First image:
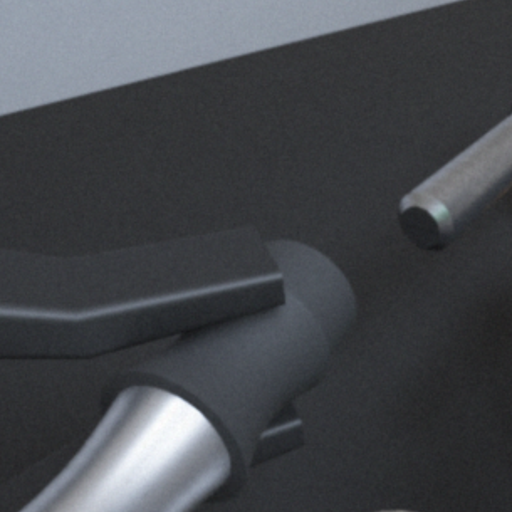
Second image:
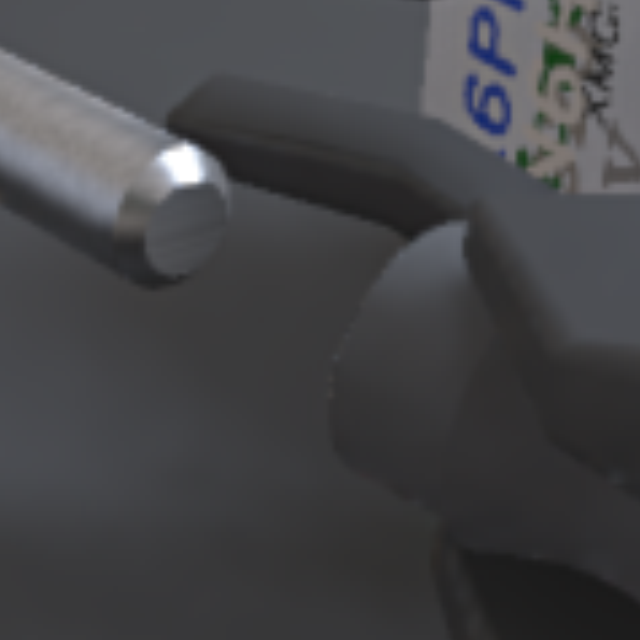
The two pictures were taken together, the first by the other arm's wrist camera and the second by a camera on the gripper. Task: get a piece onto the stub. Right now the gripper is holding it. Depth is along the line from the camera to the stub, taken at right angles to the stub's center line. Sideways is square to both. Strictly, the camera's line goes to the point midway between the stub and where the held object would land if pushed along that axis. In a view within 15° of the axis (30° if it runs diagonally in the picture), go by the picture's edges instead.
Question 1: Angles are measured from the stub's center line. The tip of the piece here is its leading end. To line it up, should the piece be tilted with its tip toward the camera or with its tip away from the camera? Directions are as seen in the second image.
Tilt it 8° with its tip away from the camera.
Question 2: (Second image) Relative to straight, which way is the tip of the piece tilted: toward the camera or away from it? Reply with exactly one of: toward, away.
toward
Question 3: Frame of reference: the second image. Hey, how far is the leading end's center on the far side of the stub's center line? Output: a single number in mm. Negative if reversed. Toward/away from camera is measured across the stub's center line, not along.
-4.3
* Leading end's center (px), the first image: (301, 292)
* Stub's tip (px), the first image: (419, 226)
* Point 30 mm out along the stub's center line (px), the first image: (324, 307)
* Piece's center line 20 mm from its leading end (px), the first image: (229, 373)
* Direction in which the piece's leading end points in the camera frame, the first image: [0.36, -0.46, 0.81]
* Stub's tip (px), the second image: (186, 227)
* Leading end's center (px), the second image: (415, 349)
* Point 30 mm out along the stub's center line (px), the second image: (432, 362)
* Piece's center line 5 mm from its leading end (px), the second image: (469, 375)
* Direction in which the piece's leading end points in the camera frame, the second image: [-0.67, -0.39, 0.63]
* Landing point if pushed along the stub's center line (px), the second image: (155, 208)
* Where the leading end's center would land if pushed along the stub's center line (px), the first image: (404, 210)
